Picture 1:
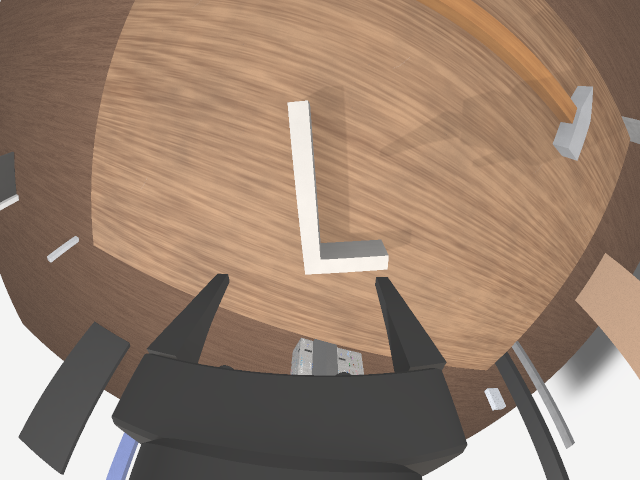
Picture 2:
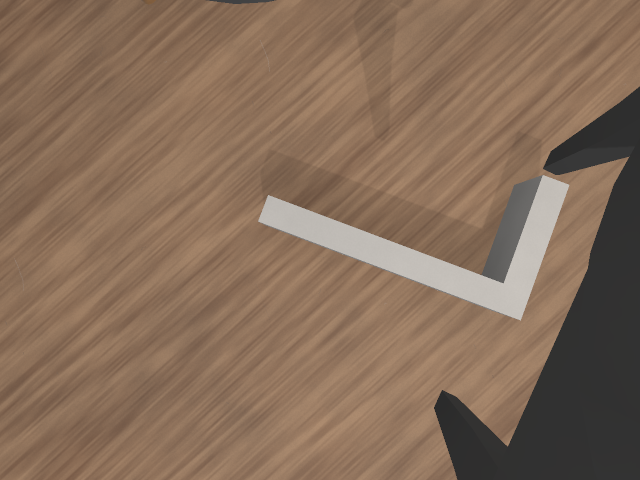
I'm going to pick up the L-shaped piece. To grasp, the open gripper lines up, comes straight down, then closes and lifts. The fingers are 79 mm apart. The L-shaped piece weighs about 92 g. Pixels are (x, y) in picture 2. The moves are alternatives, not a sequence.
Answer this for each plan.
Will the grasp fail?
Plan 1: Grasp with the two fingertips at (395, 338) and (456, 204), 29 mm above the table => No.
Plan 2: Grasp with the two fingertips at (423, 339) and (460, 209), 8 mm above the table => No.
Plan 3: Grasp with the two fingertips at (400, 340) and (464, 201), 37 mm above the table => Yes.
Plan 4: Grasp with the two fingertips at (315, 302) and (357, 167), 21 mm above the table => No.
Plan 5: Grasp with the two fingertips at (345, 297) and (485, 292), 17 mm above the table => Yes.
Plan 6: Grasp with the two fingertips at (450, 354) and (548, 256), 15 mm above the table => Yes.
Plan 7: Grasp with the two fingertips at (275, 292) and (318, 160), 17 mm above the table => No.
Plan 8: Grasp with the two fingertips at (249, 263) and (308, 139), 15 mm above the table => No.
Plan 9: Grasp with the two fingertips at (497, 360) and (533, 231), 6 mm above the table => Yes.
